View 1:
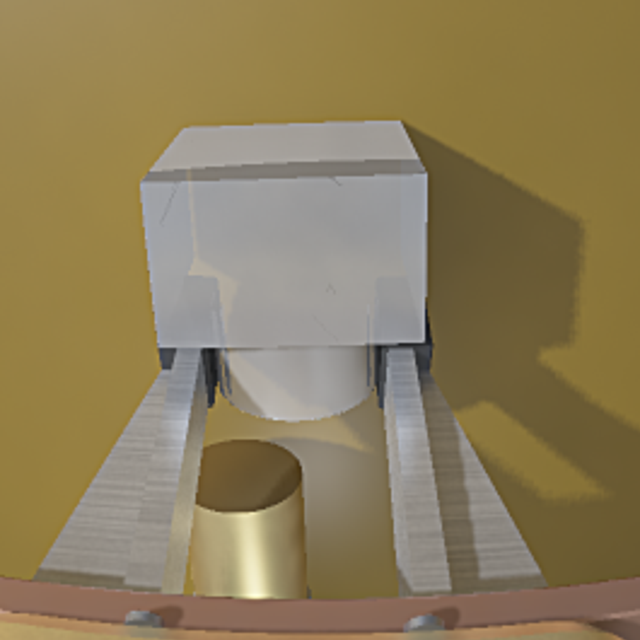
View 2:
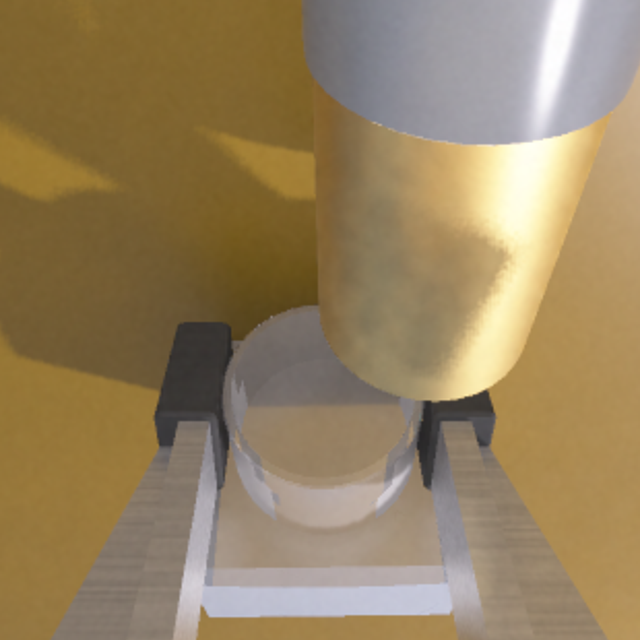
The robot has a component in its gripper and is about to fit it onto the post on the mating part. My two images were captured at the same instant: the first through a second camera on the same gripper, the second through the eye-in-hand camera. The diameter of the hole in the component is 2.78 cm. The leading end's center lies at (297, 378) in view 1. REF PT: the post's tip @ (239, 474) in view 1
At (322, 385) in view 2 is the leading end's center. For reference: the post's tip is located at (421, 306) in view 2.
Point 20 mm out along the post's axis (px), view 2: (408, 387)
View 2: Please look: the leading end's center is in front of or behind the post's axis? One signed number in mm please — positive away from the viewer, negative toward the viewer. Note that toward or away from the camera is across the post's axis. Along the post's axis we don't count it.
0.2
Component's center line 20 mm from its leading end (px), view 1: (293, 284)
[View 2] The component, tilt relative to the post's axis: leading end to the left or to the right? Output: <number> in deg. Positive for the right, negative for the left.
0
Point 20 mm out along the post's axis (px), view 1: (232, 392)
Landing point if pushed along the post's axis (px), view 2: (320, 297)
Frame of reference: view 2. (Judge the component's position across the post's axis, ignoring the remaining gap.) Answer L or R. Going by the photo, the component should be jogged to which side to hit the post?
R
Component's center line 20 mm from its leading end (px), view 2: (324, 444)
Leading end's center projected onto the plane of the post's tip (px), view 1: (301, 468)
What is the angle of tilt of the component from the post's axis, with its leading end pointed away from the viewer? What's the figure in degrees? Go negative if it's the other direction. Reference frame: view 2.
0
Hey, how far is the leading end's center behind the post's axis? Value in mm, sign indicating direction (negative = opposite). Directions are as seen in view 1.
0.5
